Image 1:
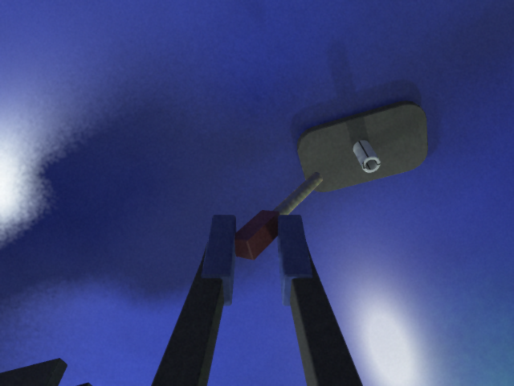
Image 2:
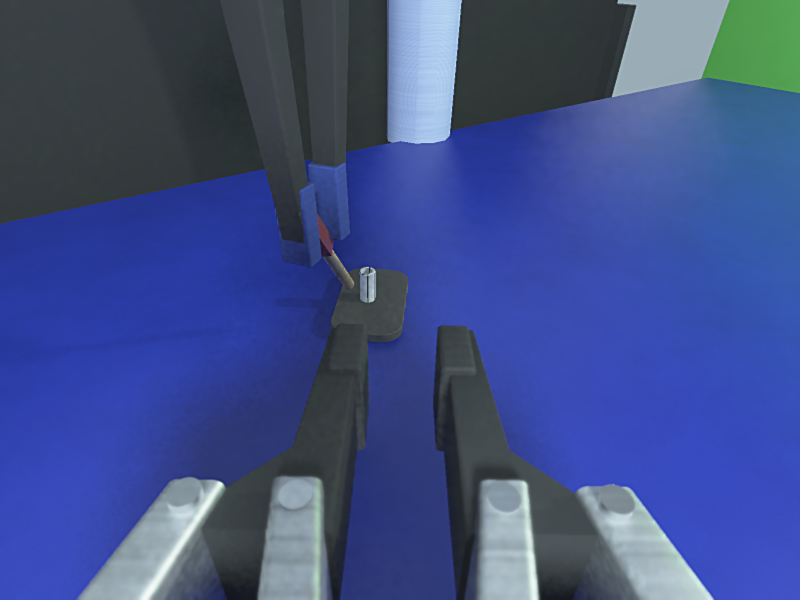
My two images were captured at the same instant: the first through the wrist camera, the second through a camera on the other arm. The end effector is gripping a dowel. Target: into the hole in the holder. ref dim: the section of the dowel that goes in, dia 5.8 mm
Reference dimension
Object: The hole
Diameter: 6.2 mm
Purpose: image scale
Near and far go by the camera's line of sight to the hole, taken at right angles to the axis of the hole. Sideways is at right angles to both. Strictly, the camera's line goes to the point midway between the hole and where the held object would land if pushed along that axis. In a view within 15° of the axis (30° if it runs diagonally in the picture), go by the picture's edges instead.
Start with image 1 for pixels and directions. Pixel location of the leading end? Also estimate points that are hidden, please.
[318, 176]
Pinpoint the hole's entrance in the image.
[371, 164]
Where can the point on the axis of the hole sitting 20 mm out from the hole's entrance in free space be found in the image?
[383, 186]
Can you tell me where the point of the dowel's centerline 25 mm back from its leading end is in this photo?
[292, 200]
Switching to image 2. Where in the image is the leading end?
[349, 284]
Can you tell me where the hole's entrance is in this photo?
[367, 270]
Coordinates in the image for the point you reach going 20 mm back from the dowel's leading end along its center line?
[338, 268]
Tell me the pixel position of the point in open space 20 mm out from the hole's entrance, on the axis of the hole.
[367, 240]
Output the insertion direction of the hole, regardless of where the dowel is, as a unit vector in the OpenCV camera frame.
[-0.03, 0.82, 0.57]
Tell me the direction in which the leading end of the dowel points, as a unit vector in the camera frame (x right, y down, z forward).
[0.19, 0.38, 0.91]
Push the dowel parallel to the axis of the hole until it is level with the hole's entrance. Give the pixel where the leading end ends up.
[349, 296]
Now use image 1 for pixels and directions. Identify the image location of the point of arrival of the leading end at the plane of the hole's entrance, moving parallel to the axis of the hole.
[316, 169]
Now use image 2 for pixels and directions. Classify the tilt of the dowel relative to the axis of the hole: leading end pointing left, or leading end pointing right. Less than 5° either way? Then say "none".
right
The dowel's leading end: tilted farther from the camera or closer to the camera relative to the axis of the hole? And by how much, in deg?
32° farther
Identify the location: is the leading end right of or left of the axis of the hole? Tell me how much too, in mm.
10.2 mm left
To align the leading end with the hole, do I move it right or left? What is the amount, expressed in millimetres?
10.2 mm right
